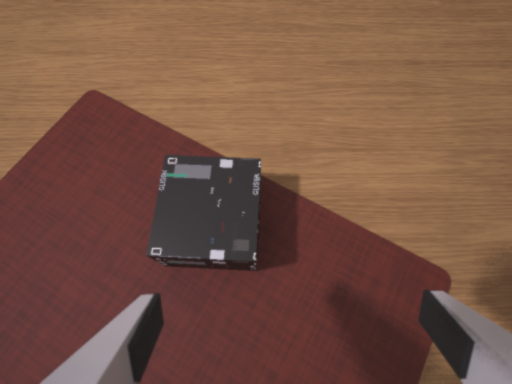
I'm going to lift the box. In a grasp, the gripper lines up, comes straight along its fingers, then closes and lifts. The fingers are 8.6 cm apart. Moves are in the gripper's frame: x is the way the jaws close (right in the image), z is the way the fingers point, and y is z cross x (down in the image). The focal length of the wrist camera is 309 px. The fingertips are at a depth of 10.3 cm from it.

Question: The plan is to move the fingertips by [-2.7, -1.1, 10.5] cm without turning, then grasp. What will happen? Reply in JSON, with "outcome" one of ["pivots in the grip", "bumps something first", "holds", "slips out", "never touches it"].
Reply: {"outcome": "bumps something first"}
